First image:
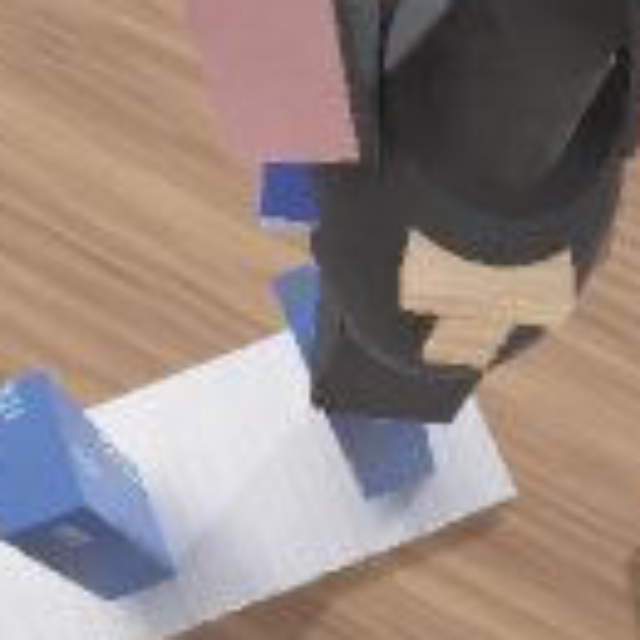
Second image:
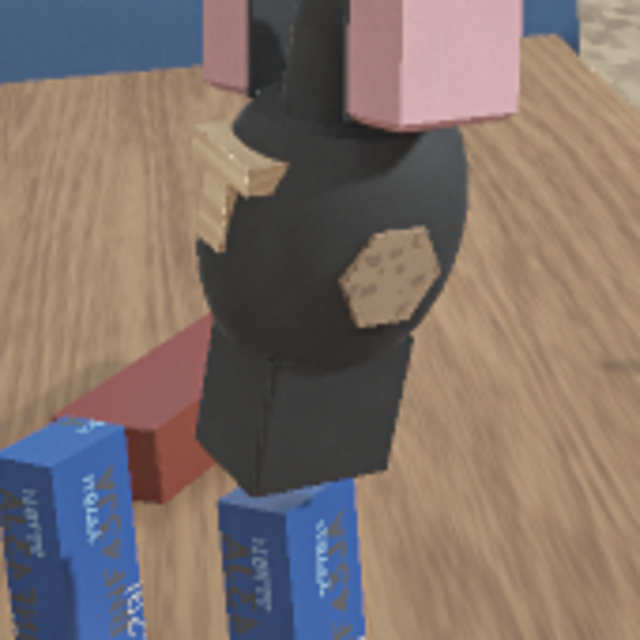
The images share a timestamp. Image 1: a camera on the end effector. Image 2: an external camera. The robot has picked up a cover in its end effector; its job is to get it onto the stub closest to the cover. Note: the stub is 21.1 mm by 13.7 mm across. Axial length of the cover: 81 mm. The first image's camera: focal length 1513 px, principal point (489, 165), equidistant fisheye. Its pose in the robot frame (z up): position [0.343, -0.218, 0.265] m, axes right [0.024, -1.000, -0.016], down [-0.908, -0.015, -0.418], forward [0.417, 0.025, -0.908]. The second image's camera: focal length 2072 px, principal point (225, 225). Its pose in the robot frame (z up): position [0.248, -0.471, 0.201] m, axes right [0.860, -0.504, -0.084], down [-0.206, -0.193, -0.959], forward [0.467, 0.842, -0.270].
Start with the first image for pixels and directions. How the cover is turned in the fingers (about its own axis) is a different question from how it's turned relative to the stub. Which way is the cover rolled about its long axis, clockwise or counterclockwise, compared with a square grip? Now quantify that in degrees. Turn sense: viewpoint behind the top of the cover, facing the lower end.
clockwise, 2°
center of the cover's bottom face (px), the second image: (290, 453)
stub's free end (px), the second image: (285, 484)
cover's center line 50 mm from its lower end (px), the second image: (341, 177)
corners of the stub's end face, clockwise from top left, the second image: (216, 500), (286, 455), (353, 468), (285, 514)
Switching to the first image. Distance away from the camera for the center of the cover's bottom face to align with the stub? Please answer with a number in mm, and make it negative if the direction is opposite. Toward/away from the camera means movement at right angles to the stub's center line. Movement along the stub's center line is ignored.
4.9
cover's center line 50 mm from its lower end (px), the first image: (476, 136)
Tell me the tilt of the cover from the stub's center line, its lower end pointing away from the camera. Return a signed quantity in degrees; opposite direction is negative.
-1
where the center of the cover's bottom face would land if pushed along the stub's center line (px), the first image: (391, 345)
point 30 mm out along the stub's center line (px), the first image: (314, 246)
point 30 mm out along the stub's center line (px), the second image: (272, 314)
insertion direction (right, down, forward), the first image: [0.02, 0.42, 0.91]
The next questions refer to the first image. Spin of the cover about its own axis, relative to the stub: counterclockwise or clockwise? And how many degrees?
clockwise, 24°
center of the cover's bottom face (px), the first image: (386, 326)
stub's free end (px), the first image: (341, 325)
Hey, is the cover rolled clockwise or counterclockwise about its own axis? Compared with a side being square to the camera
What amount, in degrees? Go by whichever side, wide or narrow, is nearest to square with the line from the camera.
counterclockwise, 21°
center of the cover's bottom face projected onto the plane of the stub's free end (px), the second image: (294, 501)
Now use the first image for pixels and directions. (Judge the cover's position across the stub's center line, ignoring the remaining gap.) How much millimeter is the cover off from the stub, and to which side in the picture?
5.9 mm to the right
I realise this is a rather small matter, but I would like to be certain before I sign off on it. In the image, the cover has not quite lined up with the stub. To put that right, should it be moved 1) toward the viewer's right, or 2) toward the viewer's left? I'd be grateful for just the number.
2
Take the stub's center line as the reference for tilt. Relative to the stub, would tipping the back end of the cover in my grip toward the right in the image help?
No
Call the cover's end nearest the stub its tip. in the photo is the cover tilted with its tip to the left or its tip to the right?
left
